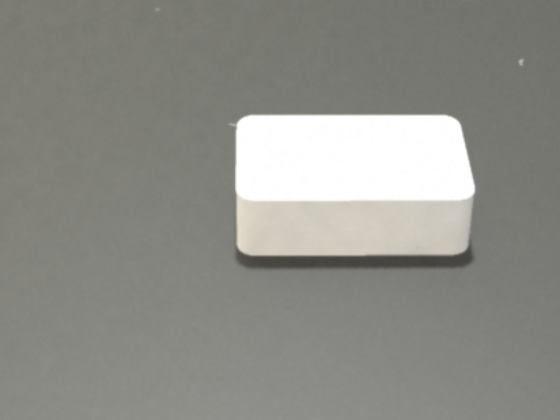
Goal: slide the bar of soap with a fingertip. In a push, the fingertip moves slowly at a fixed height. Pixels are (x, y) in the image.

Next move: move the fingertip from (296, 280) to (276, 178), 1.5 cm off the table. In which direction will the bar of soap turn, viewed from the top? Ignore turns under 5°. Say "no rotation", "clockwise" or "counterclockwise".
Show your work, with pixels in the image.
In the image, it goes mostly up.
The center of mass is at (350, 183). Projected to the push's height, it's at (351, 174).
The push's line passes left of the center of mass.
Pushing up, left of the center of mass, turns it clockwise.
Answer: clockwise
